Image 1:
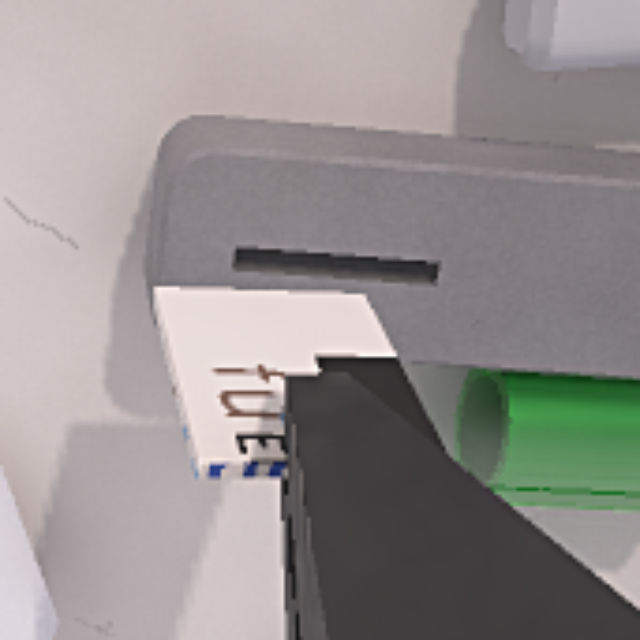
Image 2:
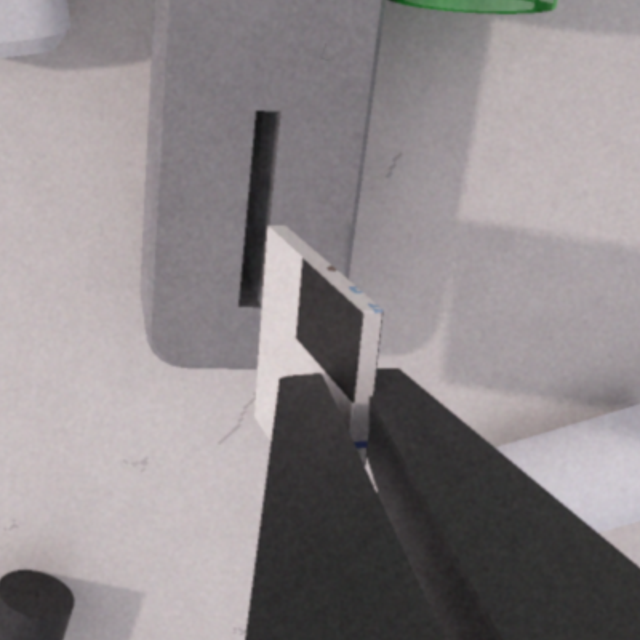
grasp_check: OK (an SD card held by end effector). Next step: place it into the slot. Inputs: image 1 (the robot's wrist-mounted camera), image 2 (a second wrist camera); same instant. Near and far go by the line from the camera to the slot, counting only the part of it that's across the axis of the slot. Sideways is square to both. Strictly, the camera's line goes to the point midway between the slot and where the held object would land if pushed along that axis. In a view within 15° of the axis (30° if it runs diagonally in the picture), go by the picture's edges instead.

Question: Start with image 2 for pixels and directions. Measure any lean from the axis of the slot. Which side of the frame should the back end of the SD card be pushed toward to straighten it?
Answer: Left
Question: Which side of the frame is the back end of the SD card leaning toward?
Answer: Right
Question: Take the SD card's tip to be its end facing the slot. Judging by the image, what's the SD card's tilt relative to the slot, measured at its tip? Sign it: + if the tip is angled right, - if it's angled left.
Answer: -8°
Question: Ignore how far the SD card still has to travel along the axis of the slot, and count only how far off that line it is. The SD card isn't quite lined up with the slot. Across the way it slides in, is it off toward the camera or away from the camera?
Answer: away
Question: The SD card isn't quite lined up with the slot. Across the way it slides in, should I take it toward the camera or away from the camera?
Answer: toward
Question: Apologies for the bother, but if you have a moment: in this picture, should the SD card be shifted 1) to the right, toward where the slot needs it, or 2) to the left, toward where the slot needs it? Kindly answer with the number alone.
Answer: 1
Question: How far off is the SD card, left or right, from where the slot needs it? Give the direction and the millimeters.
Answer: 4.1 mm left
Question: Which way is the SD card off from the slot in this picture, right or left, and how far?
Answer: Left, 4.1 mm
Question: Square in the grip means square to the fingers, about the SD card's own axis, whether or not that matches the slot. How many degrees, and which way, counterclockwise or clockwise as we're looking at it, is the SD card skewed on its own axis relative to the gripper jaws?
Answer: 6 degrees clockwise
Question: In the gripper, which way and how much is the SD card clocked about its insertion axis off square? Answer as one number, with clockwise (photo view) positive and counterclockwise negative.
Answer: 6°
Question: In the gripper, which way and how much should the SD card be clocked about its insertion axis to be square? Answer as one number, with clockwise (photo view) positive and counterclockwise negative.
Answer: -6°
